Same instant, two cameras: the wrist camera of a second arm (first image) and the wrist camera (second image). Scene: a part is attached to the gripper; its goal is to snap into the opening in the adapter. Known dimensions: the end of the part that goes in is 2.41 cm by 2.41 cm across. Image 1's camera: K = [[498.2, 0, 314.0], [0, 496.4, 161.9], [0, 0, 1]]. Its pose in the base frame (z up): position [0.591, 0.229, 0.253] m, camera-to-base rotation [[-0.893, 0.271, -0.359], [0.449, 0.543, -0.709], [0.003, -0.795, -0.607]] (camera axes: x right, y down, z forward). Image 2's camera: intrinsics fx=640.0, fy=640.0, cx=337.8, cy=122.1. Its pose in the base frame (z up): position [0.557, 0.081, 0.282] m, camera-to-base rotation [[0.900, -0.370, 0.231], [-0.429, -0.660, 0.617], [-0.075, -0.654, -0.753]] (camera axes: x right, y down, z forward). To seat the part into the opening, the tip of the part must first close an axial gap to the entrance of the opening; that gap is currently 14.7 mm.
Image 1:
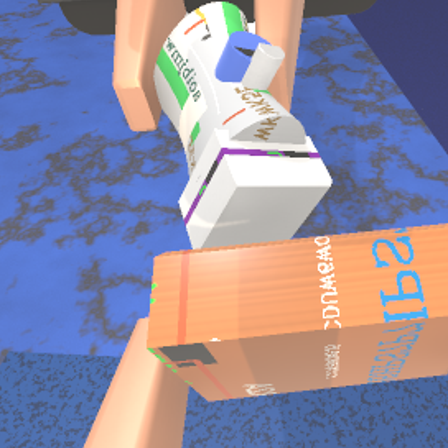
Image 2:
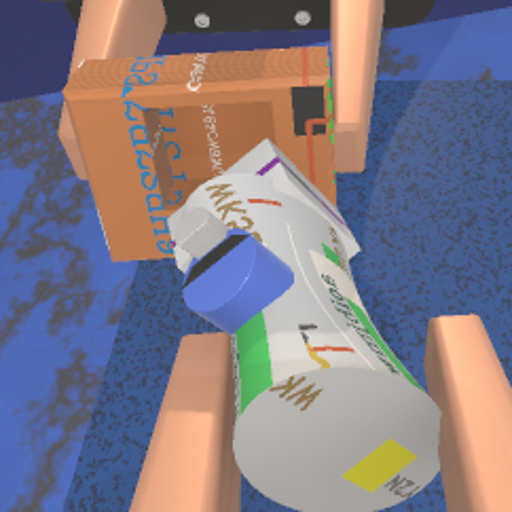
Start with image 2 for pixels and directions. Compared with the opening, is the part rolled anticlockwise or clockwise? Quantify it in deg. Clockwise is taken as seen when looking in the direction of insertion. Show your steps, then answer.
Across its leading end, its midline runs from (210, 245) to (299, 173)
Matched to the opening, that would run from (197, 224) to (310, 195)
So it's rolled about 32° anticlockwise
So: anticlockwise, 32°
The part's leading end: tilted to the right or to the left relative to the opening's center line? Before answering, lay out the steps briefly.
Leading end at (254, 209)
50 mm back along its center line: (344, 430)
If it were straight, that would be at (234, 450)
The difference has a component of 107.4 px to the right
At about 7.49 px/mm, that's 107.4 / 7.49 = 14.3 mm
Its back end leans asin(14.3 / 50) = 17° that way, so its leading end points to the left
So: left
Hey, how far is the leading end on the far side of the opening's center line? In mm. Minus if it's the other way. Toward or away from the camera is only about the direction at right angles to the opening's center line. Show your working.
Image 2: leading end at (254, 209), opening at (215, 158)
Image 1: leading end at (264, 219), opening at (311, 273)
Let g be the gap along the axis, d the offset away from image 2's camera, and s the offset to the right in image 2
s ≈ 9.4 mm
In image 2 it looks 8.6 mm out along the axis: 0.57 g + 0.82 d - 0.05 s = 8.6
In image 1 it looks 12.6 mm out along the axis: 0.93 g - 0.37 d - 0.08 s = 12.6
Solving: g = 14.7 mm, d = 0.8 mm
So: +0.8
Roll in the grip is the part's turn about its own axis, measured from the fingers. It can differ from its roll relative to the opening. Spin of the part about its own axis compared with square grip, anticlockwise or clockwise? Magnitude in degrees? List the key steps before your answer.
Across its leading end, its midline runs from (210, 245) to (299, 173)
Square in the fingers, that would run from (197, 224) to (310, 195)
So it's rolled about 32° anticlockwise
So: anticlockwise, 32°
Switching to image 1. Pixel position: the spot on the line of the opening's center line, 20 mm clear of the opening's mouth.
(302, 187)
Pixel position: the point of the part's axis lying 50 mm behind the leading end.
(203, 71)
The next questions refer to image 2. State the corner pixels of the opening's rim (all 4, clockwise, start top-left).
(141, 108), (271, 100), (282, 203), (164, 211)
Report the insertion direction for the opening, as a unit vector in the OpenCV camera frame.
[-0.06, -0.51, 0.86]
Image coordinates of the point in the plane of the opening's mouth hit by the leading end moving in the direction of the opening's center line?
(258, 167)
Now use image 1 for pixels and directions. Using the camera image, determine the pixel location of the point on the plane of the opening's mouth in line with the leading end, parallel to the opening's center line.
(267, 283)
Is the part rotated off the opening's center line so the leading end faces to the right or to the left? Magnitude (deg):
right, 17°
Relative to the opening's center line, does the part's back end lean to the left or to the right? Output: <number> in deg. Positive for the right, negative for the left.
-17
